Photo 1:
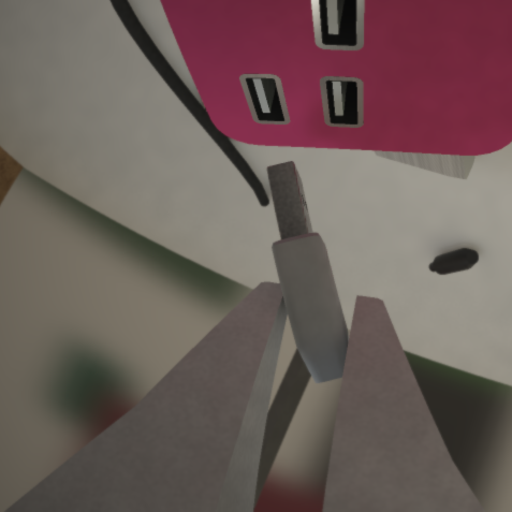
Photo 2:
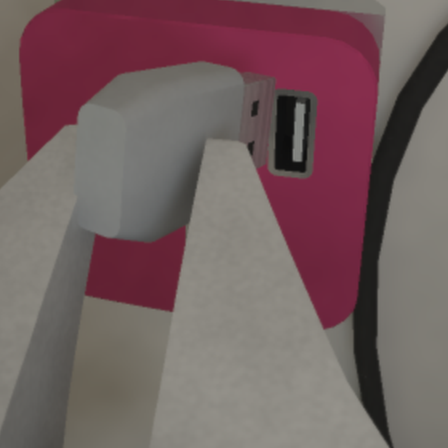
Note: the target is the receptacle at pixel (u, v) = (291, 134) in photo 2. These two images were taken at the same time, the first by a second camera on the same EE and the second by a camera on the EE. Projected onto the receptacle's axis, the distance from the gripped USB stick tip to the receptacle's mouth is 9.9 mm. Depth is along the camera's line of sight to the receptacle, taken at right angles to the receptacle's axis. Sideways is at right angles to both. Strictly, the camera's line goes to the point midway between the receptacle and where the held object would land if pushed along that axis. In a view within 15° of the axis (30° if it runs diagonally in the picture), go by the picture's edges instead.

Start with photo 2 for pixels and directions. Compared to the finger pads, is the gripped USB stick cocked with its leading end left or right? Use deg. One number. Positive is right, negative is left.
22.2
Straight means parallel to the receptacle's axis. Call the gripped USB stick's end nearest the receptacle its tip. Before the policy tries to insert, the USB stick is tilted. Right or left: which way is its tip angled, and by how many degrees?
Right, 19.5 degrees
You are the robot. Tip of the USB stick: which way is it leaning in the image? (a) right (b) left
a
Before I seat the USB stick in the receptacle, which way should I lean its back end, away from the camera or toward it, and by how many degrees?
Away from the camera, by 7.7 degrees.
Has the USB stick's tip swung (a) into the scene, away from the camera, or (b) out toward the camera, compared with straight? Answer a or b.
a
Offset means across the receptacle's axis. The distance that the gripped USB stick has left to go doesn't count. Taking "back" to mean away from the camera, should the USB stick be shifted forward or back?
back
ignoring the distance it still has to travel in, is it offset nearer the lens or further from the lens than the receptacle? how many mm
nearer the lens, 5.4 mm
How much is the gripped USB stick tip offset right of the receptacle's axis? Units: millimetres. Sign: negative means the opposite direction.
-5.4
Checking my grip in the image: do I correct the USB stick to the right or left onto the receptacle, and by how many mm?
Right, 5.4 mm
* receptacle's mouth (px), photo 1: (266,100)
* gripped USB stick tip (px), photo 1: (284,173)
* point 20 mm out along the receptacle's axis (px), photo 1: (245,212)
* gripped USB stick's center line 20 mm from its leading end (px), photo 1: (311,291)
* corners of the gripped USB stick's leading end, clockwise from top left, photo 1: (265,166), (293,159), (301,179), (277,184)
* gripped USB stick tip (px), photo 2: (256,118)
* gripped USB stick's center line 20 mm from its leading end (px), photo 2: (176,145)
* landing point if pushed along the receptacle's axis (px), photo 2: (268,90)
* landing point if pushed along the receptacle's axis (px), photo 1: (292,122)
